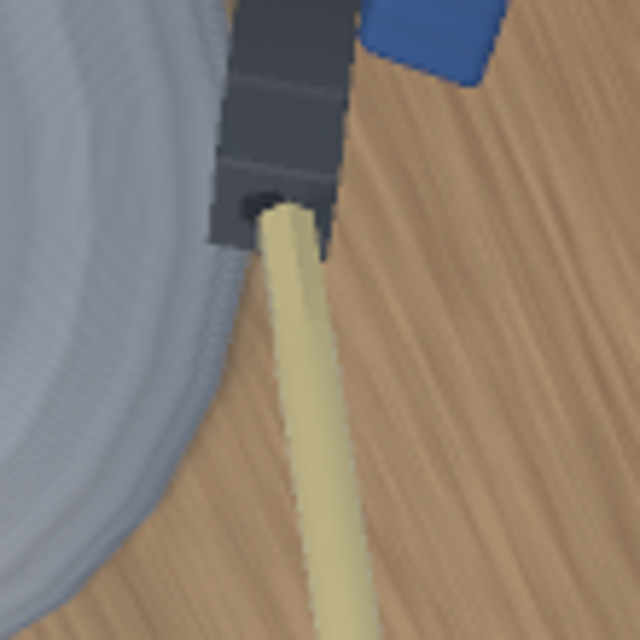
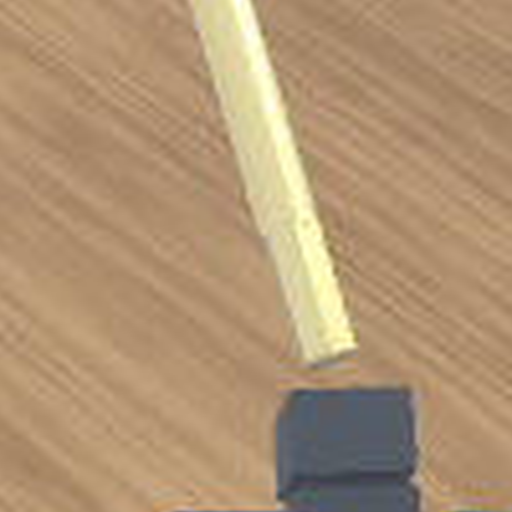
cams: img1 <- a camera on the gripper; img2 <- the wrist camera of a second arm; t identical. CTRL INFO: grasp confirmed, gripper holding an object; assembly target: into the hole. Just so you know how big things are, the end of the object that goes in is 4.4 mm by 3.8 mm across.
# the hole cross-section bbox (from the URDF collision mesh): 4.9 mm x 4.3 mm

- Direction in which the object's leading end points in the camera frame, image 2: [0.29, 0.95, -0.08]
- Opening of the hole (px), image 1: [271, 215]
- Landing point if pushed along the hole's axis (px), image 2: [332, 393]
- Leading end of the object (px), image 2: [330, 360]
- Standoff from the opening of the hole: 0.24 cm

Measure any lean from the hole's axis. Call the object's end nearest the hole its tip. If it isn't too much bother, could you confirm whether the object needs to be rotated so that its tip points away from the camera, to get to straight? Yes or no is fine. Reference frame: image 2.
No

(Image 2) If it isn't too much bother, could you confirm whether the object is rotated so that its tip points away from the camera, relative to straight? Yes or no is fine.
Yes
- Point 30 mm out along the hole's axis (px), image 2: [312, 17]

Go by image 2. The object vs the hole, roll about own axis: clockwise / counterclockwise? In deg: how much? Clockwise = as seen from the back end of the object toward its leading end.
Hard to tell from this view: somewhere between 9° clockwise and 26° counterclockwise. A closer look or another angle would help.
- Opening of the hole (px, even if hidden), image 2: [340, 403]
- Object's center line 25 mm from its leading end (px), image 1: [331, 522]

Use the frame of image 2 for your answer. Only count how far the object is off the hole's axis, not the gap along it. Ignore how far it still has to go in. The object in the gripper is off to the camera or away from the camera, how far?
To the camera, 3.1 mm.

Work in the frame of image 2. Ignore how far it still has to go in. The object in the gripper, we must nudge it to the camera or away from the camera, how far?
Away from the camera, 3.1 mm.
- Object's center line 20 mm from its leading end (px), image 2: [251, 102]

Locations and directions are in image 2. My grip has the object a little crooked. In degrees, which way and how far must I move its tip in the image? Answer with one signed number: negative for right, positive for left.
13°

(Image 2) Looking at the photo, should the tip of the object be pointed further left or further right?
It should be pointed further left.
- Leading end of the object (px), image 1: [284, 219]
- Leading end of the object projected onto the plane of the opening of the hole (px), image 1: [288, 190]

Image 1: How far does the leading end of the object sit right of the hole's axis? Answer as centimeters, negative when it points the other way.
0.10

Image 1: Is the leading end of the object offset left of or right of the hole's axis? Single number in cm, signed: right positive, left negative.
0.10
